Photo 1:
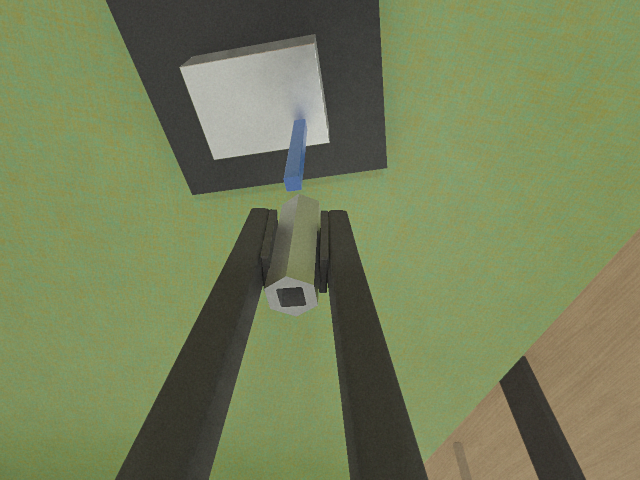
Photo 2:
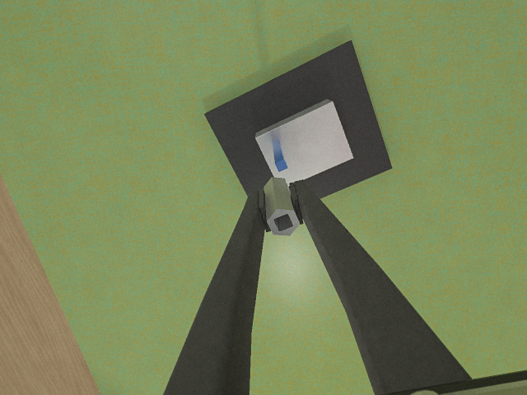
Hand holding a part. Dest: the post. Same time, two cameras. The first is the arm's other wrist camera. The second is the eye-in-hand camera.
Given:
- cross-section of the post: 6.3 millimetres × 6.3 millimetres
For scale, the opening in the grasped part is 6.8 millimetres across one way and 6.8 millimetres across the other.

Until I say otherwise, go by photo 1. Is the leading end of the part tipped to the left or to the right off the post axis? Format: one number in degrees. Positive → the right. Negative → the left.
1
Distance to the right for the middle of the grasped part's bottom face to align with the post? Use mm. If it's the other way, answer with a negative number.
-4.7
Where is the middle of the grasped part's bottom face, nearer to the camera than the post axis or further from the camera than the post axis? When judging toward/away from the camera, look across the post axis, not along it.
nearer
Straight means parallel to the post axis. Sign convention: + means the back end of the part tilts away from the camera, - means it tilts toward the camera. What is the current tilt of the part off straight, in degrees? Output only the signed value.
-2
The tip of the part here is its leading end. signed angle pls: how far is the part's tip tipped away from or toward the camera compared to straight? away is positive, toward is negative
+2°
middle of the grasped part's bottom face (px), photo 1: [302, 211]
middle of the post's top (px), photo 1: [292, 184]
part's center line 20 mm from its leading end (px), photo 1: [297, 247]
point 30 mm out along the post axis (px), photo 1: [286, 228]
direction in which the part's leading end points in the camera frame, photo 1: [0.03, -0.60, 0.80]
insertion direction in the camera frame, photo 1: [0.01, -0.63, 0.78]
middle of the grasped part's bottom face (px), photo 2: [276, 188]
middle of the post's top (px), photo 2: [281, 165]
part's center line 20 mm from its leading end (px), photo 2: [279, 203]
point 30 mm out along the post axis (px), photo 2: [284, 181]
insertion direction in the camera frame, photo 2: [0.00, -0.38, 0.93]
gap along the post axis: 25.6 mm
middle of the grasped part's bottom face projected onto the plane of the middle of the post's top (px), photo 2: [274, 173]
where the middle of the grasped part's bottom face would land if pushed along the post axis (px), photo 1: [305, 175]
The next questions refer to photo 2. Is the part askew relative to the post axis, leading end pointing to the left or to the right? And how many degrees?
1 degree left
